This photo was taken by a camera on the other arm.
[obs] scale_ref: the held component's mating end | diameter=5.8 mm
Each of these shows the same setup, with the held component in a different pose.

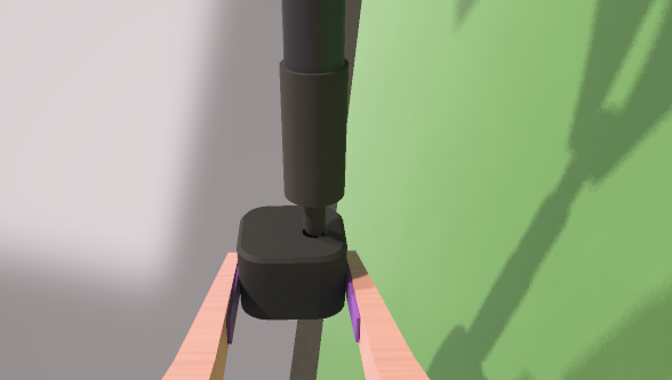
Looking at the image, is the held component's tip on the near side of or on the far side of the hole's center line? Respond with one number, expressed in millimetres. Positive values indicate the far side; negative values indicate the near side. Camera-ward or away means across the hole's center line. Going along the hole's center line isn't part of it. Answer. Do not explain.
0

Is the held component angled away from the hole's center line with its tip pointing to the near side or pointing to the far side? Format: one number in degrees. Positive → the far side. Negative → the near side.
+4

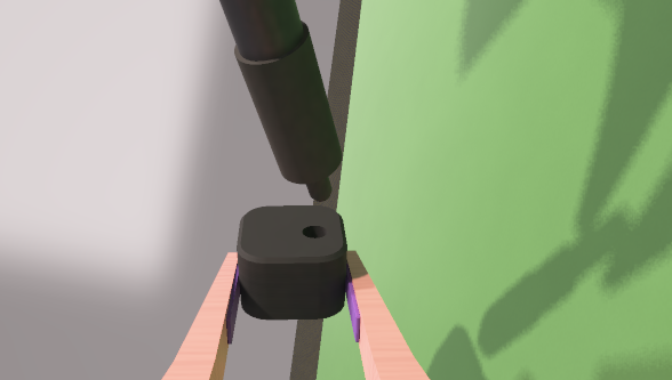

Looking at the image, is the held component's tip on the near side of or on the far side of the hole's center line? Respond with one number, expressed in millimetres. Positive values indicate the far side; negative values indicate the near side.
-1

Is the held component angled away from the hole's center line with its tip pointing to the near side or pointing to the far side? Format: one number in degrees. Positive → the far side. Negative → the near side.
+19

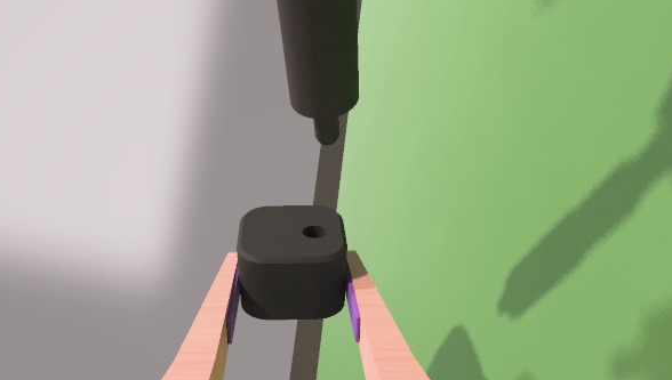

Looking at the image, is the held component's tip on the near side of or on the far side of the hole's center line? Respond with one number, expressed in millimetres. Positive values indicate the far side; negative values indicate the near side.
-2

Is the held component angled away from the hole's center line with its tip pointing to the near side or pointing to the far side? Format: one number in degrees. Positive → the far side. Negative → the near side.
+19

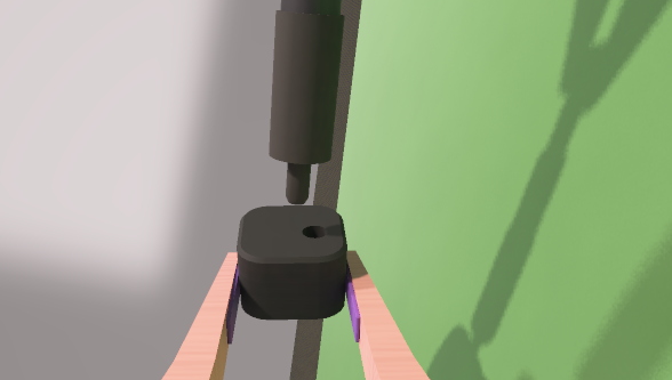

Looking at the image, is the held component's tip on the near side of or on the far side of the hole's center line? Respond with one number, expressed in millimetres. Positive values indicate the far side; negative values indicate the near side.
-2

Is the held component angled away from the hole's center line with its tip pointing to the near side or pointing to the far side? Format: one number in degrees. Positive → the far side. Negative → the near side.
-8
